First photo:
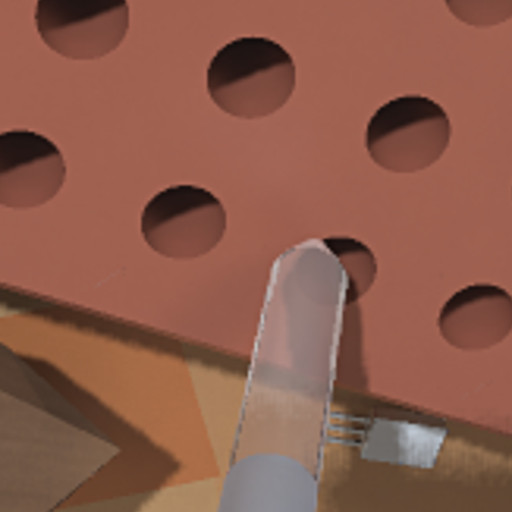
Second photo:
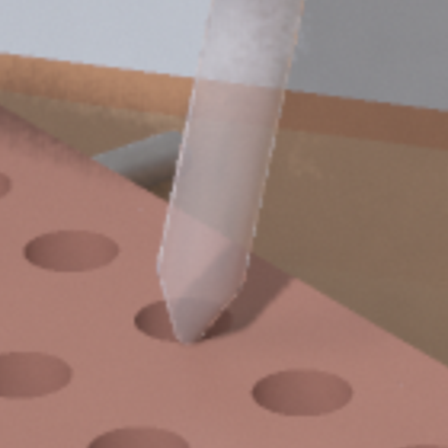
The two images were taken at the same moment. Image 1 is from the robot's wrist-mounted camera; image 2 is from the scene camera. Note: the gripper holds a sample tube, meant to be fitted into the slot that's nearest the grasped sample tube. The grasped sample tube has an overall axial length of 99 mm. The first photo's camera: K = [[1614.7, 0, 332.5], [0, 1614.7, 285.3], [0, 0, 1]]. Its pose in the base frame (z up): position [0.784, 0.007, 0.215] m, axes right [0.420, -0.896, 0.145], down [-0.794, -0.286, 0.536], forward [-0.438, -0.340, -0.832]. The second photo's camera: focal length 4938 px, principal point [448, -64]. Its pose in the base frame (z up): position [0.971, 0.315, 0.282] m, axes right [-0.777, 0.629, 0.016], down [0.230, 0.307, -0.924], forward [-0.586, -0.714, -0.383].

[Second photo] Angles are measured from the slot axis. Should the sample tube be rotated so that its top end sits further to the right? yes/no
no

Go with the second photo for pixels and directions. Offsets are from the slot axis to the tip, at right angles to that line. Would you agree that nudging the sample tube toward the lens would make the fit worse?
Yes

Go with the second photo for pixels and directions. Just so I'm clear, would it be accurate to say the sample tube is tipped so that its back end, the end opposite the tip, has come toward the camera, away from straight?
Yes

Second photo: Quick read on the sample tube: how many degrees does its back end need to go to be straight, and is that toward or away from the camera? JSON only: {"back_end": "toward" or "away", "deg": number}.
{"back_end": "away", "deg": 8}
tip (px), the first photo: [314, 246]
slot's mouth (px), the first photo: [335, 272]
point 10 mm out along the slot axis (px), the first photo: [348, 316]
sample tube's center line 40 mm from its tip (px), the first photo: [280, 435]
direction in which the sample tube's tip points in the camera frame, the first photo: [0.08, -0.50, 0.86]
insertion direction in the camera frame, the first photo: [-0.14, -0.54, 0.83]
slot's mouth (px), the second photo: [183, 319]
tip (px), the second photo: [186, 338]
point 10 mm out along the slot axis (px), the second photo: [183, 234]
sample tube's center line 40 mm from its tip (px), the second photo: [254, 16]
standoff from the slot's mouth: 0.0 cm
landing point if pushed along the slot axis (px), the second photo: [186, 341]
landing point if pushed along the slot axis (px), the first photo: [314, 244]

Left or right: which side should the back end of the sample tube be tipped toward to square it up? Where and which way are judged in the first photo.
Right

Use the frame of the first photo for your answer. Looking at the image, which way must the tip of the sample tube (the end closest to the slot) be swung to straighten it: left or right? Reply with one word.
left
